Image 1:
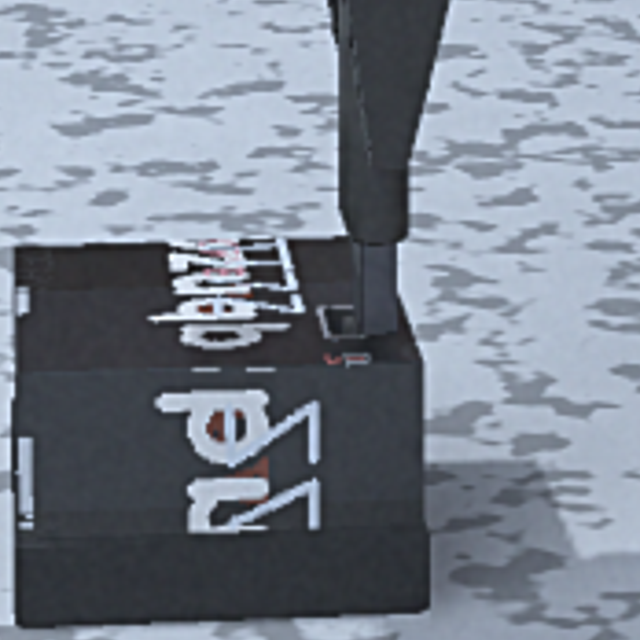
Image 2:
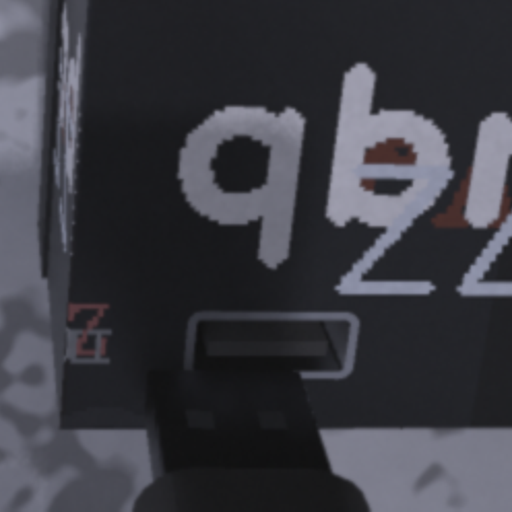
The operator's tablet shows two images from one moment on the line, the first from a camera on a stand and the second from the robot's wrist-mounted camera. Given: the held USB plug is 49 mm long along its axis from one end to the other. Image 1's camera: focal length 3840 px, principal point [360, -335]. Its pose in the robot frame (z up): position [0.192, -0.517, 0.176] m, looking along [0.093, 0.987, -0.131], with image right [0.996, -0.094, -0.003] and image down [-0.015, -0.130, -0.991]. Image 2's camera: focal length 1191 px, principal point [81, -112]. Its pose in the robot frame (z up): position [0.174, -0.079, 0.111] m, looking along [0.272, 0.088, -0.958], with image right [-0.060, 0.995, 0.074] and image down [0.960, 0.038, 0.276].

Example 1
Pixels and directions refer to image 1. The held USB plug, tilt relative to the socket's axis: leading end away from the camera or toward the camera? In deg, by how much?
Away, 2 deg
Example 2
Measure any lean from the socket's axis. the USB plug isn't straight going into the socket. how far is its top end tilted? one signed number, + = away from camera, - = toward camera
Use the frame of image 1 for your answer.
-2°
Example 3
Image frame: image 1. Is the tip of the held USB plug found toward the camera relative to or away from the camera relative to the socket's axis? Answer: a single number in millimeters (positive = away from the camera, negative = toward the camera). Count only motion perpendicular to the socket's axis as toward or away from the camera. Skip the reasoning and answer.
-3.6
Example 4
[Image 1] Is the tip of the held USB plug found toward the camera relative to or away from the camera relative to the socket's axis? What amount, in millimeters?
Toward, 3.6 mm
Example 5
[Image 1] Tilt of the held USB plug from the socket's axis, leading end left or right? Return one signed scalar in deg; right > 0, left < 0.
0
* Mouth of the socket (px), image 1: [345, 322]
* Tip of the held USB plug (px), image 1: [374, 319]
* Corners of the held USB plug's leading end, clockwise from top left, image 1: [351, 304], [386, 303], [398, 335], [361, 336]
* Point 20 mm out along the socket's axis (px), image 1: [344, 166]
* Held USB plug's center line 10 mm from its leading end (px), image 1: [374, 242]
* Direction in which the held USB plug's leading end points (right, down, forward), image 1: [0.00, 0.99, 0.17]
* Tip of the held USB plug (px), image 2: [221, 393]
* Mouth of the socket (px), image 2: [271, 345]
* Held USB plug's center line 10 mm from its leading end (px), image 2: [243, 489]
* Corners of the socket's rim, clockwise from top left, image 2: [196, 318], [351, 319], [343, 371], [191, 371]
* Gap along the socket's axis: 1.4 mm
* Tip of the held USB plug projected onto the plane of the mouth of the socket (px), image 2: [218, 380]
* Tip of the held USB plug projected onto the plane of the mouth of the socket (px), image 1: [374, 330]
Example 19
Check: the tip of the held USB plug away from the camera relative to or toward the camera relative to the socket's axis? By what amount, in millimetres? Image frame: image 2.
Away, 1.7 mm
